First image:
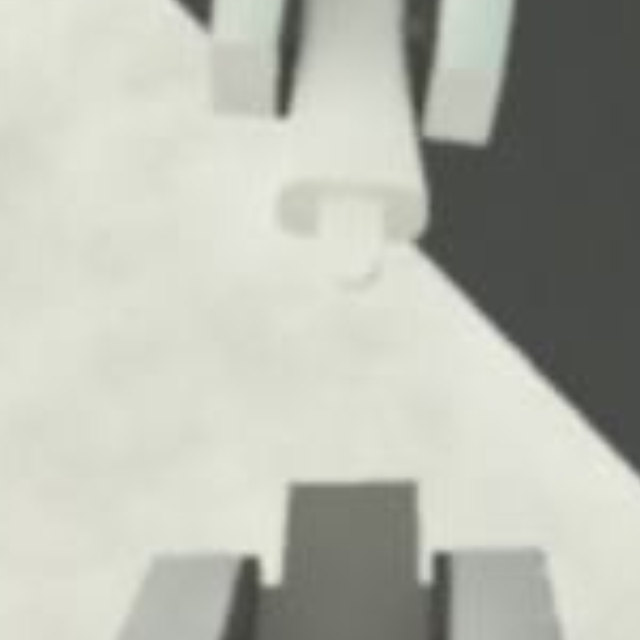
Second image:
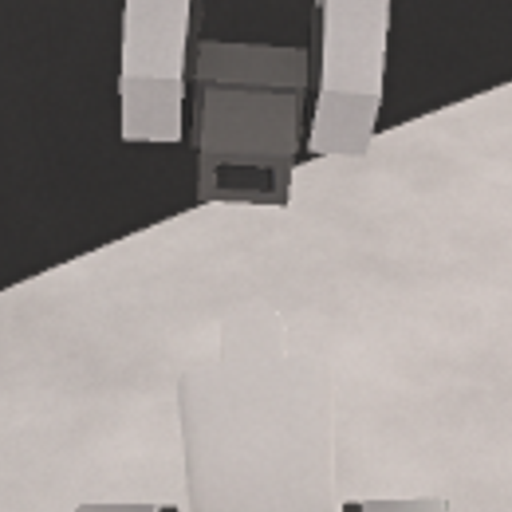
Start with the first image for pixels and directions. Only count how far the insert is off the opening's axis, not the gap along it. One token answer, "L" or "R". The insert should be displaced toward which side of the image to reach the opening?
R
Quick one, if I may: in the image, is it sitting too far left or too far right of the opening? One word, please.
left
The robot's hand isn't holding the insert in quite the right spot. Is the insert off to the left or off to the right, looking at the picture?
It's off to the left.
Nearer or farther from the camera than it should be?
nearer
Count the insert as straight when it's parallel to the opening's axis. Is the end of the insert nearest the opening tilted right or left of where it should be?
right
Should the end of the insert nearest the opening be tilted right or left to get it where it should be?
left
